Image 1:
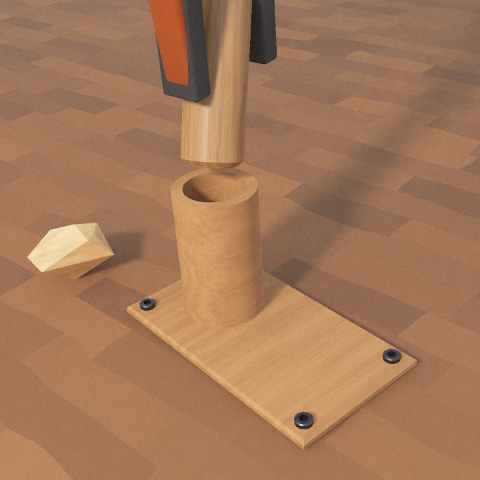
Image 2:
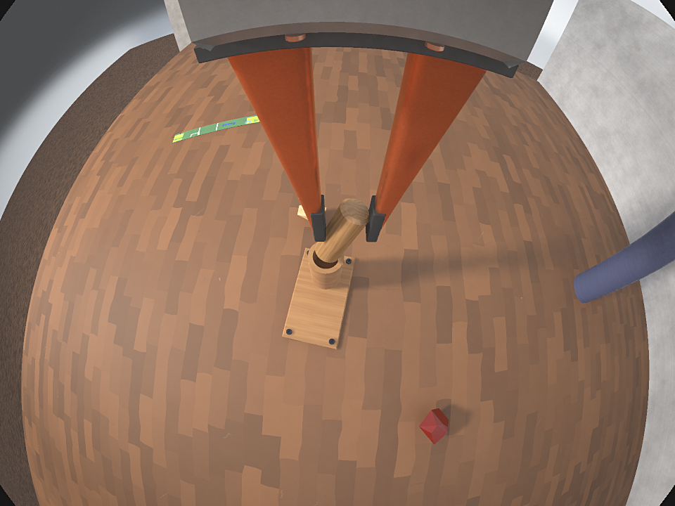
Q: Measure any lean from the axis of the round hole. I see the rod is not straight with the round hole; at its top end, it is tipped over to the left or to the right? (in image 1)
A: It is tipped to the right.
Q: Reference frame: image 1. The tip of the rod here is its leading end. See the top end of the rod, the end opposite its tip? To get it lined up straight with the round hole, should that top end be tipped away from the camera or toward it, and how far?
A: Toward the camera, 19 degrees.
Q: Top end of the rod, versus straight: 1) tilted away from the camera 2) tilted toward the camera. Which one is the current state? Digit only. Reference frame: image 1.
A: 1
